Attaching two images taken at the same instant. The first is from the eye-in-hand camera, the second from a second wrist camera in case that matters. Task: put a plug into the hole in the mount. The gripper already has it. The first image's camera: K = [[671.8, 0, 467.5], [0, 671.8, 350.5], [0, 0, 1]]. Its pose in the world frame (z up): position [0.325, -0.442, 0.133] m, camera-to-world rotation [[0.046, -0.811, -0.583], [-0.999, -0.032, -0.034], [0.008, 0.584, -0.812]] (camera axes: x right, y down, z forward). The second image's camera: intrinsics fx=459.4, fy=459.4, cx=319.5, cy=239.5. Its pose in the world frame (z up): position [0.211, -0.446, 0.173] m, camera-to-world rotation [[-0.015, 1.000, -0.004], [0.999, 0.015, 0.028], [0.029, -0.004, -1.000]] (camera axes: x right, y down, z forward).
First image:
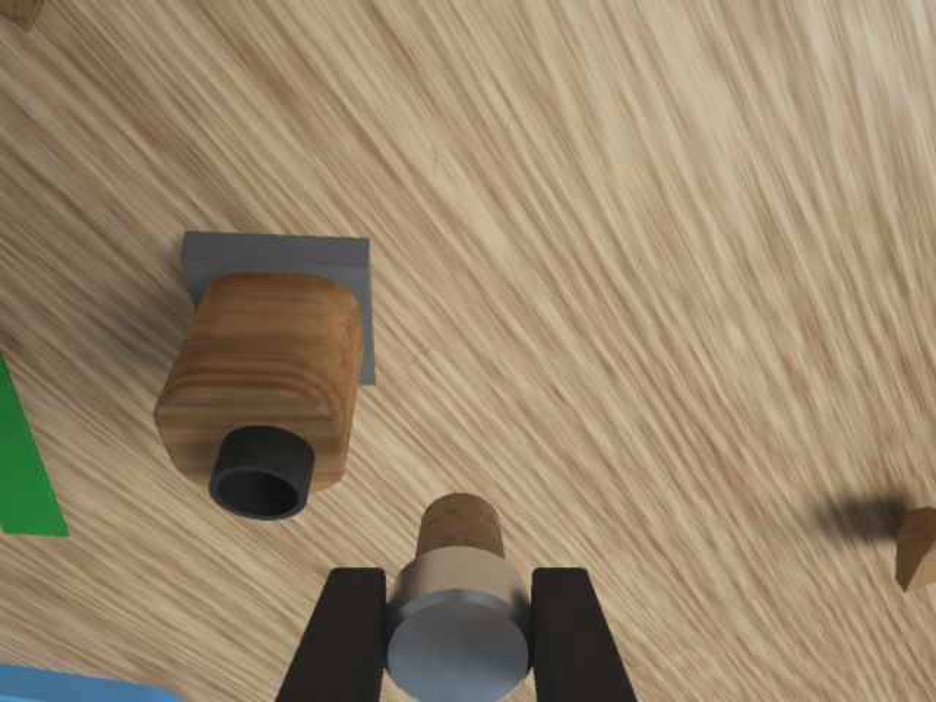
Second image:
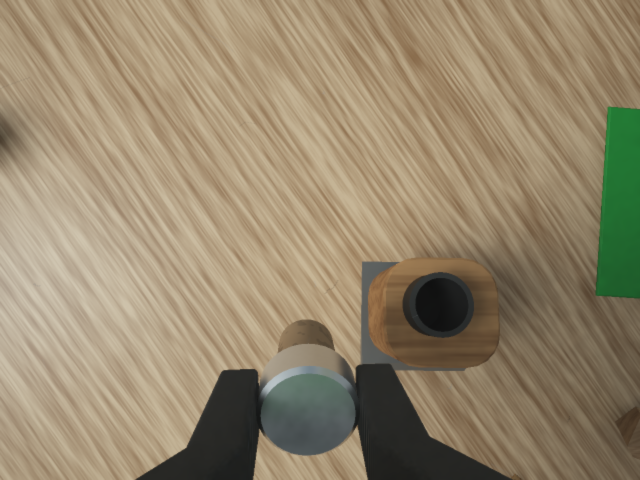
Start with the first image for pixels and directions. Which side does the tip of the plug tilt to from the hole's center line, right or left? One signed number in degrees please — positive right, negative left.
5
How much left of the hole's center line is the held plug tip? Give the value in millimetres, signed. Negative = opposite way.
-36
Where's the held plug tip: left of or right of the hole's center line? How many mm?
Right, 36 mm
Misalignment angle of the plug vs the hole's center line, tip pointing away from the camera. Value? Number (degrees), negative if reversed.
24
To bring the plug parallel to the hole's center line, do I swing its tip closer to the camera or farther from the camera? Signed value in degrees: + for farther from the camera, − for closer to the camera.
-24
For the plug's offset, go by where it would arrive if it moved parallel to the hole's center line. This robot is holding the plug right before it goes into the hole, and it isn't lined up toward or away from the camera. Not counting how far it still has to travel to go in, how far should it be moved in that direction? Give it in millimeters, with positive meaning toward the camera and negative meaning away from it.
-16 mm
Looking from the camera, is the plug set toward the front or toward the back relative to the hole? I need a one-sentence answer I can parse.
It is set toward the front.
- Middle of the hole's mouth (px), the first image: (258, 494)
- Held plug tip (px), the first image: (460, 527)
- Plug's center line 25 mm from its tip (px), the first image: (458, 640)
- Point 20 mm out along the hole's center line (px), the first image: (231, 597)
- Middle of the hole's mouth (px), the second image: (441, 304)
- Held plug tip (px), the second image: (306, 344)
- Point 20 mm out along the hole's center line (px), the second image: (466, 303)
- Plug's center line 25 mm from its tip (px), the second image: (308, 405)
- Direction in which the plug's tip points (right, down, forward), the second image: [-0.04, -0.26, 0.96]
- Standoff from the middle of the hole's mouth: 12 mm
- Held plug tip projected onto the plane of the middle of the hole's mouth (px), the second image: (306, 341)
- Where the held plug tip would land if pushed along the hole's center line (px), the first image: (460, 467)
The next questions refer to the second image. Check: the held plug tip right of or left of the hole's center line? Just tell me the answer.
Left
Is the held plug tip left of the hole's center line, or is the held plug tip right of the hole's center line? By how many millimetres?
Left, 38 mm
